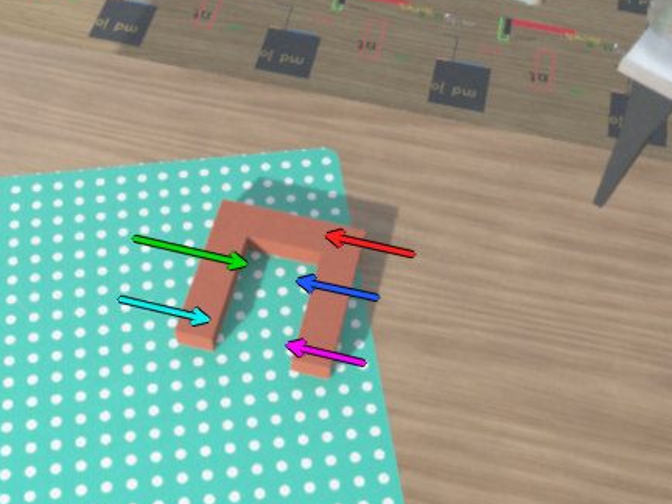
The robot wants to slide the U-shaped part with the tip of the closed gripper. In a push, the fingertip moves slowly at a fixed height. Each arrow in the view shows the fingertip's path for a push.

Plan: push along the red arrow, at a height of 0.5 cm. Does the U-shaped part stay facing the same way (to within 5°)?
No.

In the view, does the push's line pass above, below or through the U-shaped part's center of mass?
Above it

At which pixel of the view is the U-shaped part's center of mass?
(276, 275)

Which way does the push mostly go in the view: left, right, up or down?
left

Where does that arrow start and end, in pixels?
From (412, 254) to (328, 235)
